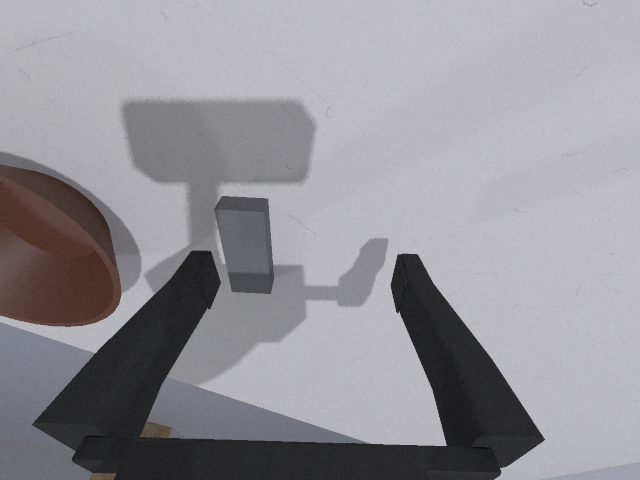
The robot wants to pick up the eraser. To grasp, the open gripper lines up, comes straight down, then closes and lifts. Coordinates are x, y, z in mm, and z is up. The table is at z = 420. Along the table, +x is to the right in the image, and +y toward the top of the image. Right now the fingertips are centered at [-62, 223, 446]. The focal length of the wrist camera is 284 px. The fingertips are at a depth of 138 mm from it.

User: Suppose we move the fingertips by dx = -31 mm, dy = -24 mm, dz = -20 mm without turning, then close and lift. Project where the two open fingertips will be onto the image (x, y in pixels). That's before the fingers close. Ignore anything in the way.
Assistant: [183, 272] and [327, 274]

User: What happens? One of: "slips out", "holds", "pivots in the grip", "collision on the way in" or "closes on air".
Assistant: holds

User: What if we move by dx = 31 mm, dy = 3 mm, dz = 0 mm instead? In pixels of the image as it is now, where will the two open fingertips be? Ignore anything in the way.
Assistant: [279, 264] and [460, 267]

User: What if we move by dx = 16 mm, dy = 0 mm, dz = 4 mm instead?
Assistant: [247, 273] and [429, 276]

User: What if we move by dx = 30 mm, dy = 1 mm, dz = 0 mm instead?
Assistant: [277, 266] and [457, 269]

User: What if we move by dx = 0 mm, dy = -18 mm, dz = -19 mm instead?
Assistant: [233, 266] and [382, 269]

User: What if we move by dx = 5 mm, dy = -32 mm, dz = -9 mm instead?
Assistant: [241, 297] and [390, 300]
